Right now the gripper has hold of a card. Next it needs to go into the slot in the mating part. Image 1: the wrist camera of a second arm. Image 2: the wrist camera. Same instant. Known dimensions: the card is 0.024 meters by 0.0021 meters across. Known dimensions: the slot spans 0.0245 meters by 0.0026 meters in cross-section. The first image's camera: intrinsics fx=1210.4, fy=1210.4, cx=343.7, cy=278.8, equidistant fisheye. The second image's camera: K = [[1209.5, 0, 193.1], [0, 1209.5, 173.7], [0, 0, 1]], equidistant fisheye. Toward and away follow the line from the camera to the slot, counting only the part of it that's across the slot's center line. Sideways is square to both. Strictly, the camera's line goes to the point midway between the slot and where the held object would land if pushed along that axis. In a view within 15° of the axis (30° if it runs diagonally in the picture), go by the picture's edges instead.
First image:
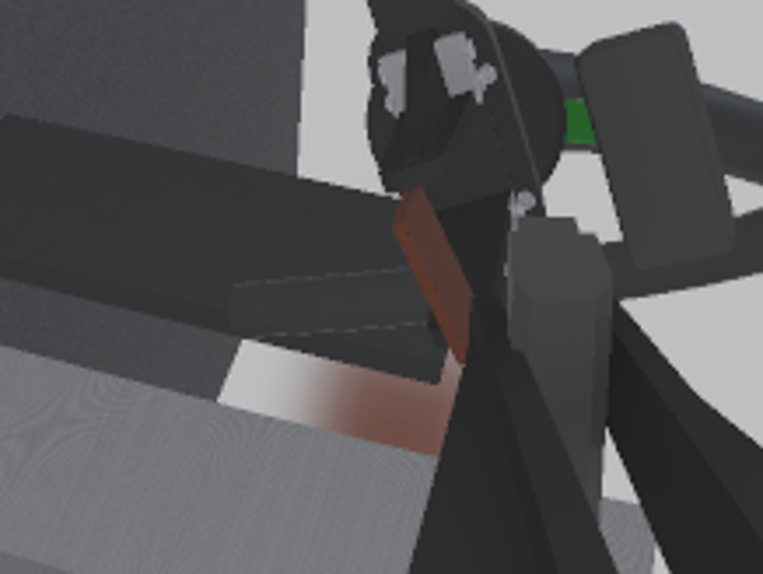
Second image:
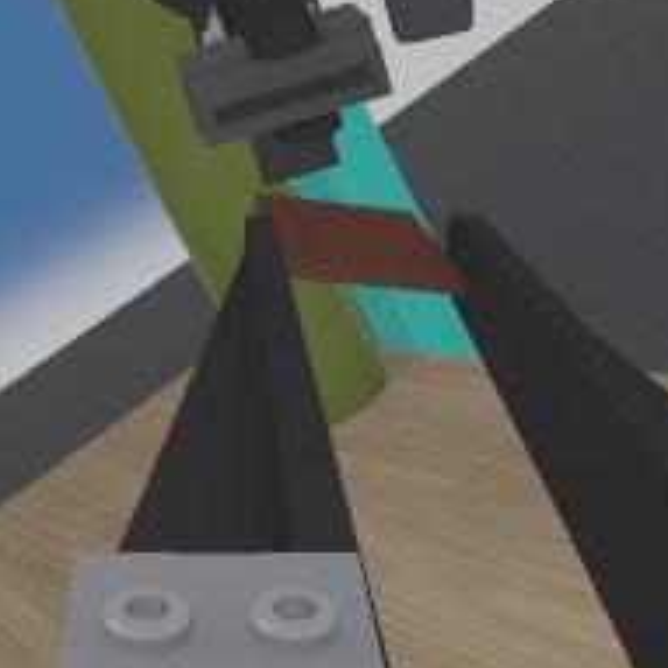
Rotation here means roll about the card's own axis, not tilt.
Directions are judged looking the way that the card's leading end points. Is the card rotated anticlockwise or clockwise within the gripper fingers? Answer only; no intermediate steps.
clockwise
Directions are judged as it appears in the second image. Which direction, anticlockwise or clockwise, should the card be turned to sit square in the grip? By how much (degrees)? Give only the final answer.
anticlockwise, 8°
